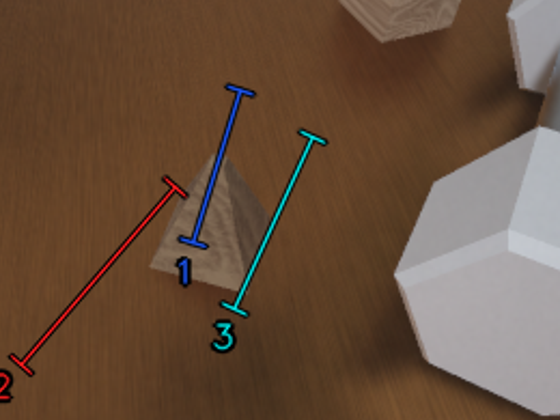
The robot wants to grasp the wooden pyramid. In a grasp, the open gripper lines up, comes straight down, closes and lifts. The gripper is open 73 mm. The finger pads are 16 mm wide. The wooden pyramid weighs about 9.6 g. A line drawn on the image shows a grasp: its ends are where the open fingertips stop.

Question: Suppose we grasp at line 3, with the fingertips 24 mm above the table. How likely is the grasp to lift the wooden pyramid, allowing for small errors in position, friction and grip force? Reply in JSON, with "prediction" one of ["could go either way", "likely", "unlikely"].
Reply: {"prediction": "unlikely"}
